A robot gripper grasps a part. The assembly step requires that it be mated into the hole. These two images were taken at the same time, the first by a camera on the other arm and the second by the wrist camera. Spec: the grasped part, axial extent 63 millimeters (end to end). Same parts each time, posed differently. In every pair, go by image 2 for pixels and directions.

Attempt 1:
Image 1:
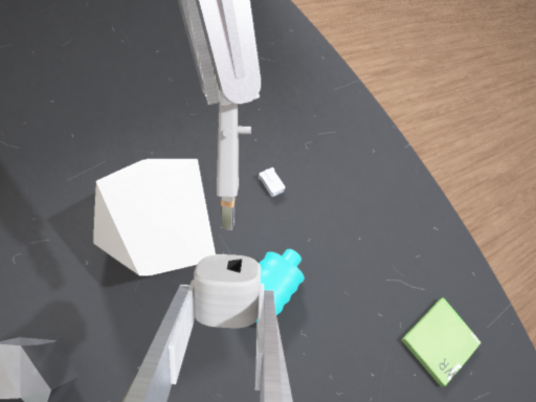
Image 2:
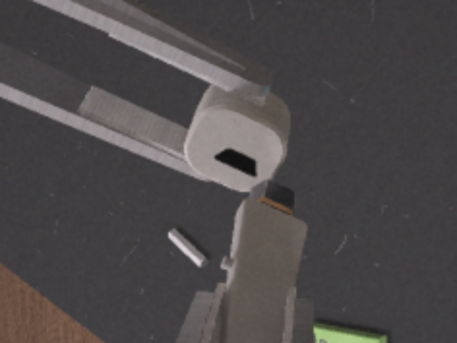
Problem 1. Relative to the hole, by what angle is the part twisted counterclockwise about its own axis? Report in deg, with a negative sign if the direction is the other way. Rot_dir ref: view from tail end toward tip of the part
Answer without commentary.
1
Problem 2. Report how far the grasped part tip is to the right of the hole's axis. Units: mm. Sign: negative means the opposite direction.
10.4
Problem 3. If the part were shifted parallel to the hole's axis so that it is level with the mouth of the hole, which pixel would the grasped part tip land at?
[280, 167]
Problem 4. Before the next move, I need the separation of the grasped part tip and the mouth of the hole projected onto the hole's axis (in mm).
11.0 mm

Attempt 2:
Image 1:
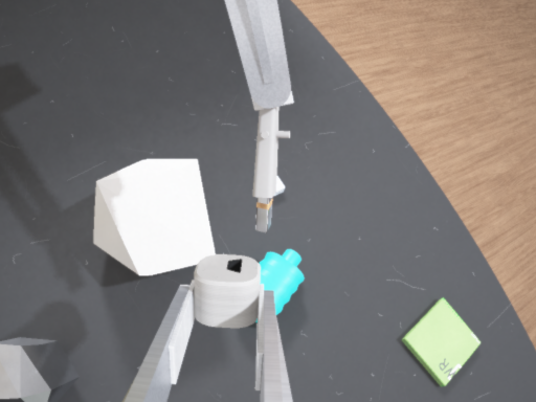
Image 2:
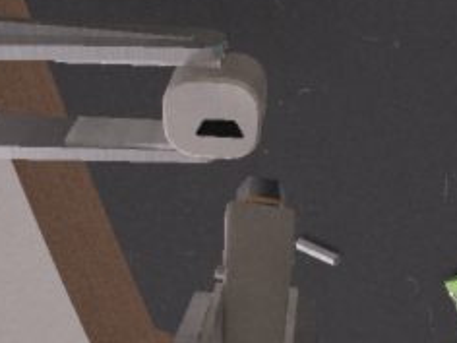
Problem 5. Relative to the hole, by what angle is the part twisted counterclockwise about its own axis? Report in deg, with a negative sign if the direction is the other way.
-8
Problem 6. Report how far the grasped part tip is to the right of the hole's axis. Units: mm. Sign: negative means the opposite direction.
12.9
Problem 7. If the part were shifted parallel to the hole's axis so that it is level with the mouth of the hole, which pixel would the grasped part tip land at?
[266, 163]
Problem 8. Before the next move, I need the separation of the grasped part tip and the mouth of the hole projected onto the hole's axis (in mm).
10.0 mm

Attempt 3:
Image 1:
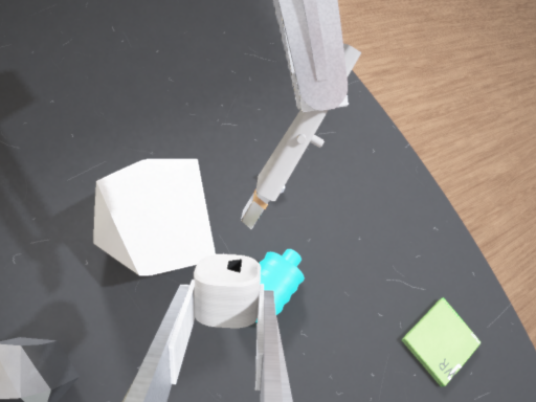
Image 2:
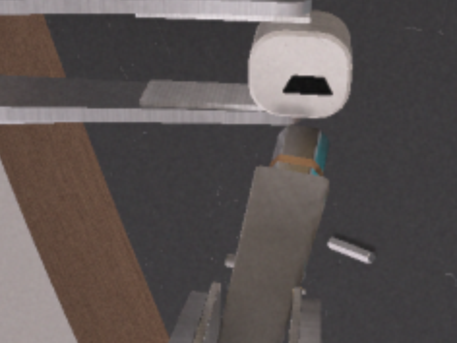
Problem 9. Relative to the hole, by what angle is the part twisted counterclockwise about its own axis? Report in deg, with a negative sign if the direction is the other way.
0
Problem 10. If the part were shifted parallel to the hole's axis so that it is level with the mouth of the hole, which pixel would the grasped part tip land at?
[307, 99]
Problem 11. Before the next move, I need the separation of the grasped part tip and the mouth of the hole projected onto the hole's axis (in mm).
16.8 mm

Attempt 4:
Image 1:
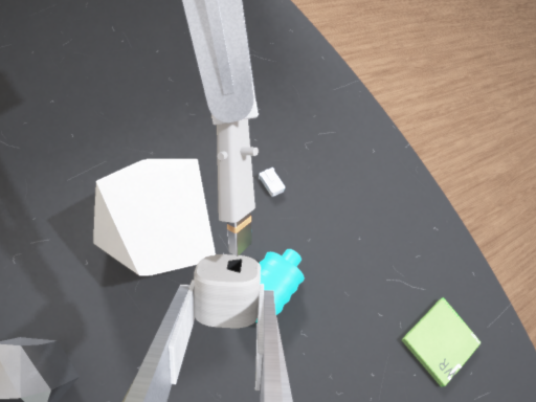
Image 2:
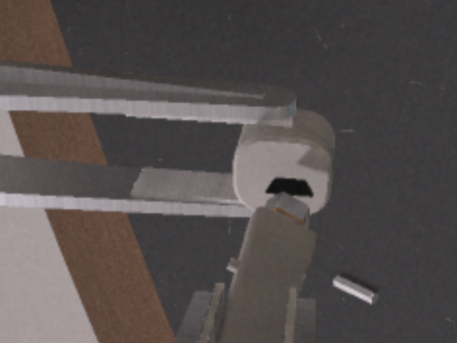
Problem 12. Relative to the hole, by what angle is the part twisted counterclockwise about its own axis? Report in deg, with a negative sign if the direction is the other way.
-24
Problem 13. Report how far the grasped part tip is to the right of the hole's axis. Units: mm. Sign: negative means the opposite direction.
1.1
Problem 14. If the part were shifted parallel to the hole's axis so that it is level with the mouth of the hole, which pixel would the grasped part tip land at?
[293, 192]
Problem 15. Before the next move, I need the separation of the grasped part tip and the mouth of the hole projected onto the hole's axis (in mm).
5.8 mm
